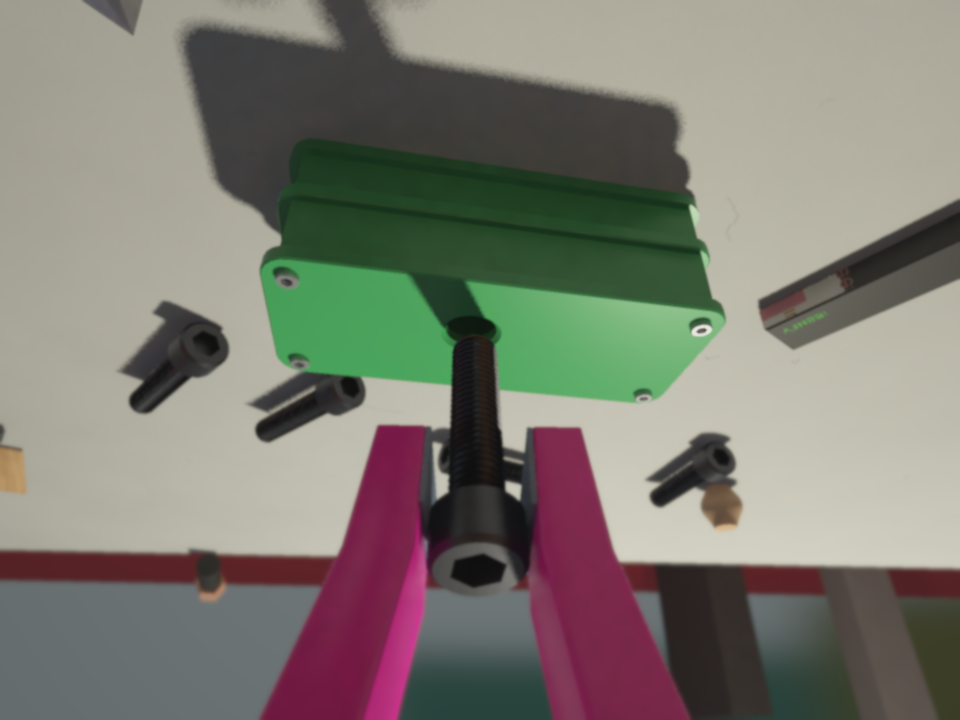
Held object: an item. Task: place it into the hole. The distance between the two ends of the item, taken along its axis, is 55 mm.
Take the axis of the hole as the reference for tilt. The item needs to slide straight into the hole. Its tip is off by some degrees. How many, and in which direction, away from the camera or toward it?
21 degrees, away from the camera.
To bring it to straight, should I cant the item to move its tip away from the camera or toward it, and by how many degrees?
Tip toward the camera, 21°
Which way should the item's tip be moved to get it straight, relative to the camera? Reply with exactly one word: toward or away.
toward
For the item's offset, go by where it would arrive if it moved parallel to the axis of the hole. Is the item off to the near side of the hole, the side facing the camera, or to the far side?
far
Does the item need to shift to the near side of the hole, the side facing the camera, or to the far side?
near
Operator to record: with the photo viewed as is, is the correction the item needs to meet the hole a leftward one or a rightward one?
Leftward
